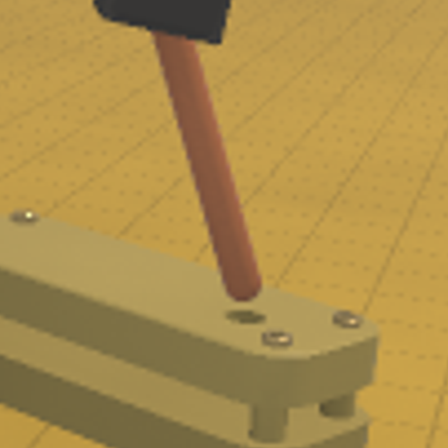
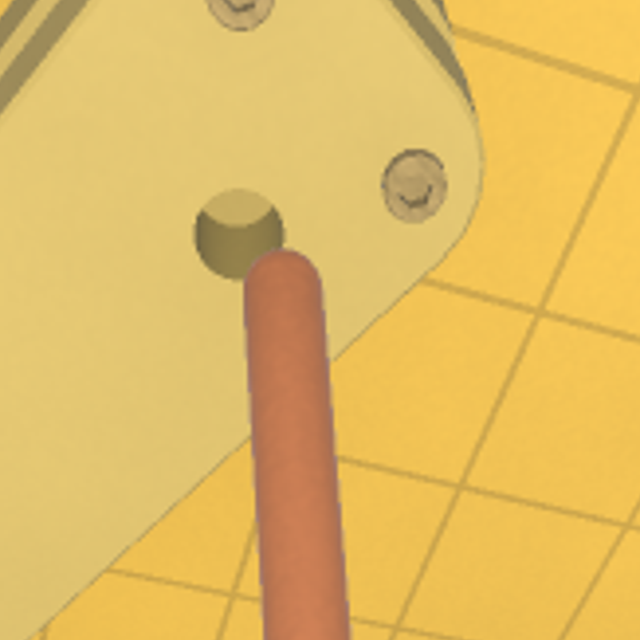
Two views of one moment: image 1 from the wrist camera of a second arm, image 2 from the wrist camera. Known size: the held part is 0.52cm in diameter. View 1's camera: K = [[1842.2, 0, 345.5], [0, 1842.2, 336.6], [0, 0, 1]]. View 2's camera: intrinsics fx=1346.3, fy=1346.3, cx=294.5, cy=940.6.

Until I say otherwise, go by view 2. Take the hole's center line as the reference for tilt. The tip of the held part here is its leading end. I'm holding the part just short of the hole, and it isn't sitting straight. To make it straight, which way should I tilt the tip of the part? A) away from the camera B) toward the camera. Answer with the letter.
A

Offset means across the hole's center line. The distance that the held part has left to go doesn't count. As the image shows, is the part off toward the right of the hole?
Yes

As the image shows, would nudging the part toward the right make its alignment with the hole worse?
Yes
